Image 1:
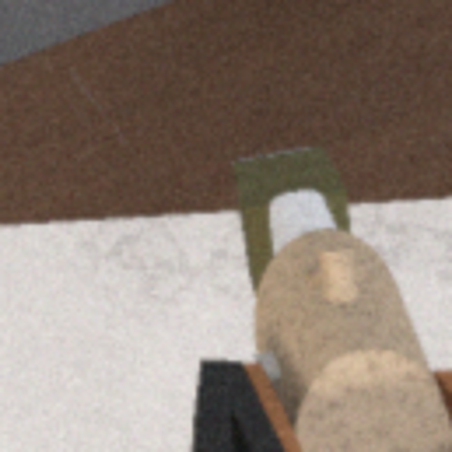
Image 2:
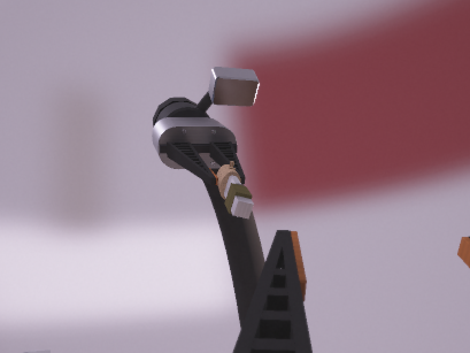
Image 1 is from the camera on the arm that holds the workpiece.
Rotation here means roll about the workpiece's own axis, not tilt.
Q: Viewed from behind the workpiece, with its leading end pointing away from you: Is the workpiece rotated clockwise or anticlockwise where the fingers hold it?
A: anticlockwise
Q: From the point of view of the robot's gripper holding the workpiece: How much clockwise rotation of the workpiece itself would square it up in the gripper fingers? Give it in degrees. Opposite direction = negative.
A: +14.7
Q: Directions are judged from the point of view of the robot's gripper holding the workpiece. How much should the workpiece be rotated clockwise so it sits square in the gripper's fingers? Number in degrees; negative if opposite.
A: +14.7
